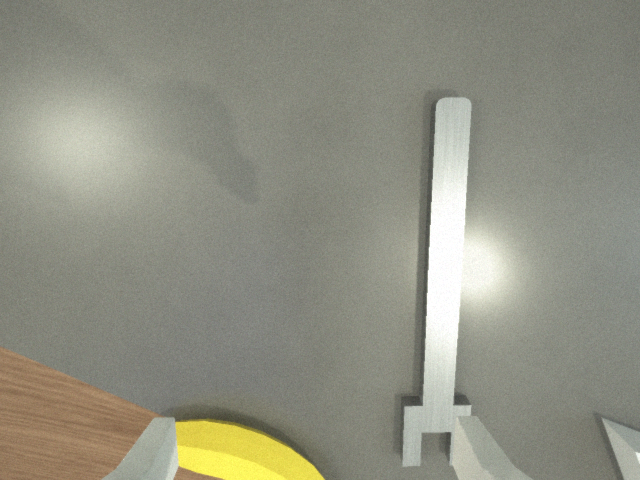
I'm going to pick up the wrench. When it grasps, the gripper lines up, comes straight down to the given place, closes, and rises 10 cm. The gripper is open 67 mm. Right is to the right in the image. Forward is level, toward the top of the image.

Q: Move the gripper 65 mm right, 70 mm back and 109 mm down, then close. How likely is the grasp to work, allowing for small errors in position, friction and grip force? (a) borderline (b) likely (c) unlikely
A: c
